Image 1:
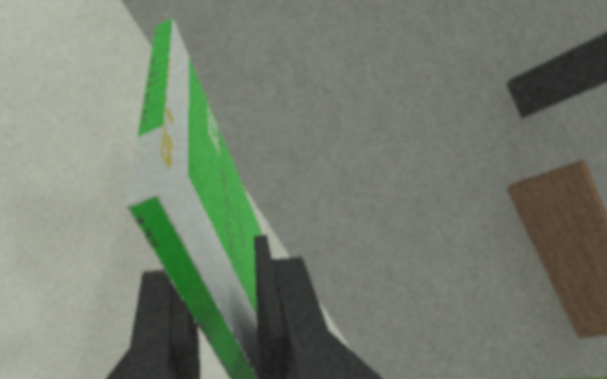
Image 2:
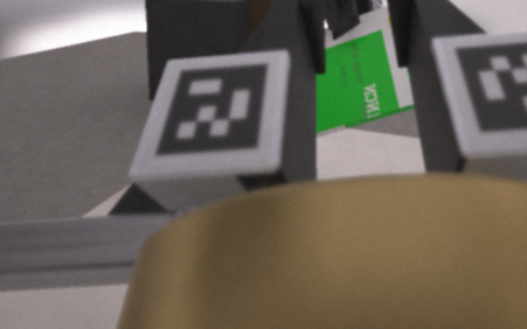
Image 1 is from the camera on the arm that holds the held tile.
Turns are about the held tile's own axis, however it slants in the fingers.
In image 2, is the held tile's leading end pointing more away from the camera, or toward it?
Toward
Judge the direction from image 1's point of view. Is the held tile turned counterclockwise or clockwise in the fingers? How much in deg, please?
Counterclockwise, 18°
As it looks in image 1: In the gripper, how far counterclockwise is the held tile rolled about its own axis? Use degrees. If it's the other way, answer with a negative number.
18
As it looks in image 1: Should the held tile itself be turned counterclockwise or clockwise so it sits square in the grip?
Clockwise
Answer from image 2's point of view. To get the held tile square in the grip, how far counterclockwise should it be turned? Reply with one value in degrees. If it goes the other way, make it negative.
18
